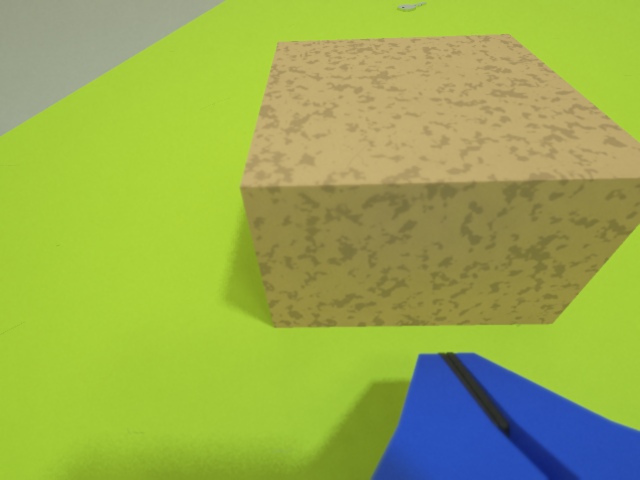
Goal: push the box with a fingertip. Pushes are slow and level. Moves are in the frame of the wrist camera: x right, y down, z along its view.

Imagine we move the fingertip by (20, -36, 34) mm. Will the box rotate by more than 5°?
Yes.
